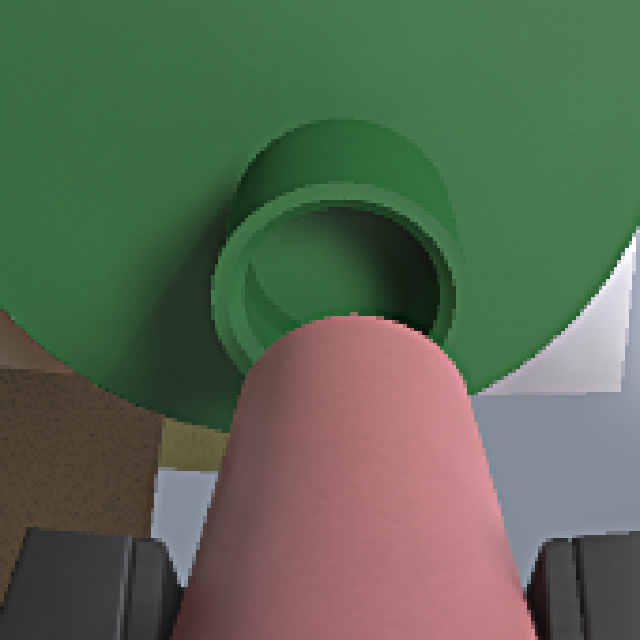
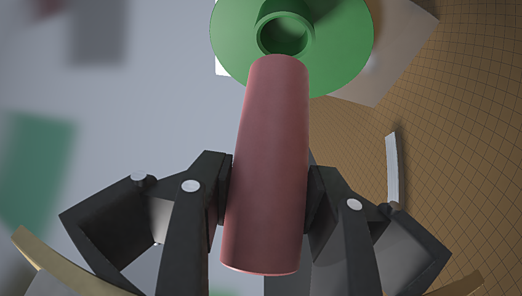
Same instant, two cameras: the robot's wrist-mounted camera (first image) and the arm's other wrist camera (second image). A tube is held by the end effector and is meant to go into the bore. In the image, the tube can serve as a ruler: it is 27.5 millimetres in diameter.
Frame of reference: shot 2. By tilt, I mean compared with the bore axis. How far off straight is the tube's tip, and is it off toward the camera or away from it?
8.5°, toward the camera
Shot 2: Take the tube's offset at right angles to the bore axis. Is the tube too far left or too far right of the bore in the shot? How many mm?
Left, 1 mm
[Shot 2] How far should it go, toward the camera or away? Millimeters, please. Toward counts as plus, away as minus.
-1 mm
